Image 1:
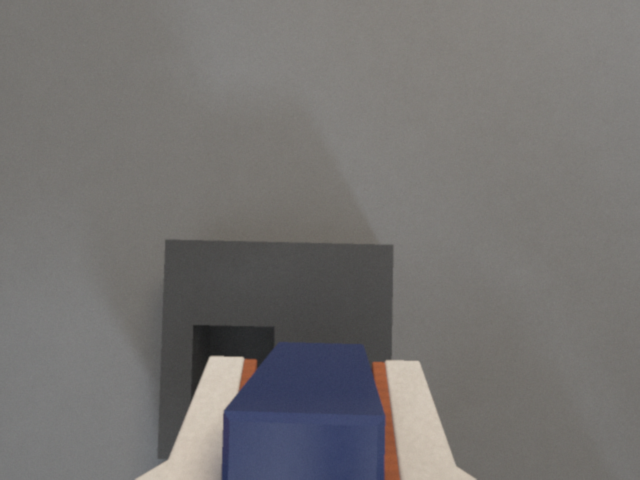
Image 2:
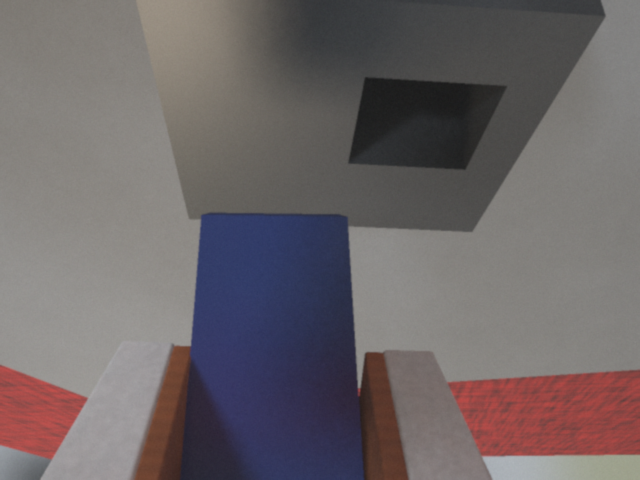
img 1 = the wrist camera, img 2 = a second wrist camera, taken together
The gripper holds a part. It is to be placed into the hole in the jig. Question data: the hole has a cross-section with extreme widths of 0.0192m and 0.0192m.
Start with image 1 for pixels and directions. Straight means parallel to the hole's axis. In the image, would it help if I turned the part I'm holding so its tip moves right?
No
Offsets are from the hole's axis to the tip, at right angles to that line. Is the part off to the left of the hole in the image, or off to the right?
It's off to the right.
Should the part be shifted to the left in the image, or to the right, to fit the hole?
It should be shifted to the left.
